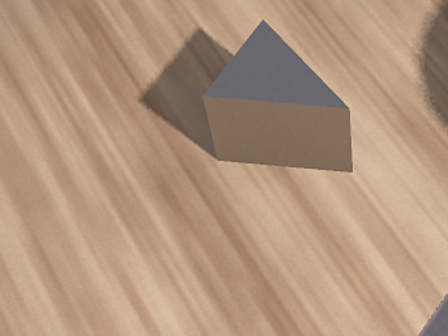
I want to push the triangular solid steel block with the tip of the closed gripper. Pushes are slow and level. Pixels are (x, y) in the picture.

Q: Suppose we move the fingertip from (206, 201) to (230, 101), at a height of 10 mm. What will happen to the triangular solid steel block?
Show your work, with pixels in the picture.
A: In the picture, it goes mostly up.
The center of mass is at (276, 107). Projected to the push's height, it's at (278, 124).
The push's line passes left of the center of mass.
Pushing up, left of the center of mass, turns it clockwise.
Answer: It slides, and turns clockwise by about 50° (seen from above).
